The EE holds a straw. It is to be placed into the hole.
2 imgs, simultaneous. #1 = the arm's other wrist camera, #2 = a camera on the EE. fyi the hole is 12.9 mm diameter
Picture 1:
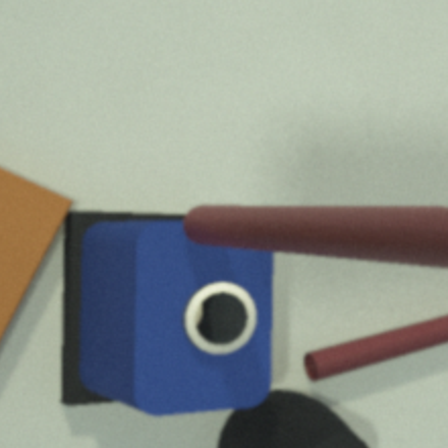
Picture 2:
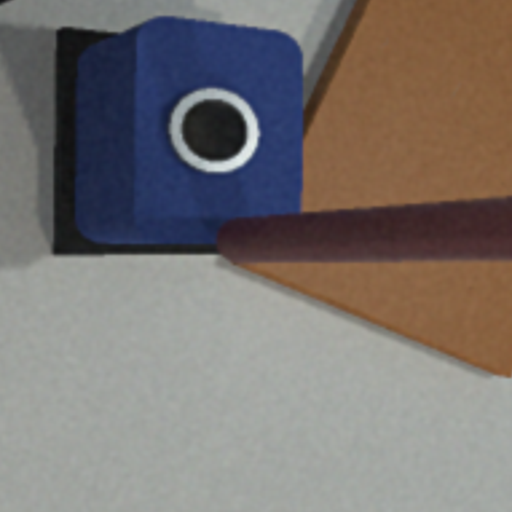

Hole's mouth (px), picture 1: (221, 318)
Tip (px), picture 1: (203, 225)

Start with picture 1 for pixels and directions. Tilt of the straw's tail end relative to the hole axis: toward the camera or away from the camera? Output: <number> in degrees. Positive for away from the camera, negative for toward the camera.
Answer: -2
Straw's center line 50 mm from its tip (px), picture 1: (288, 229)
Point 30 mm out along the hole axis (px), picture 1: (275, 327)
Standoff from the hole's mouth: 0.4 mm
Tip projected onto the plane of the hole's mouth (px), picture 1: (203, 225)

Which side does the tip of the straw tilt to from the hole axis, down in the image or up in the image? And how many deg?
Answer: Up, 1 degree
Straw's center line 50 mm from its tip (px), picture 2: (359, 235)

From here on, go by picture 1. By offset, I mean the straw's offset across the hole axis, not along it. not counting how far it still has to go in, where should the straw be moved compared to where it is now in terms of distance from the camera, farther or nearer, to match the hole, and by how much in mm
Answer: farther, 6.8 mm
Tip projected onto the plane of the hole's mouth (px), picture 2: (239, 240)
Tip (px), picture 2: (240, 240)
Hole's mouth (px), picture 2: (215, 130)

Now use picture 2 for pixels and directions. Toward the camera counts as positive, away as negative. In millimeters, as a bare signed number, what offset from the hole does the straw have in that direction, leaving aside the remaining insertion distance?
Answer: -2.0

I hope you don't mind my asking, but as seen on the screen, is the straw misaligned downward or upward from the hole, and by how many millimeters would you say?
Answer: Downward, 22.5 mm
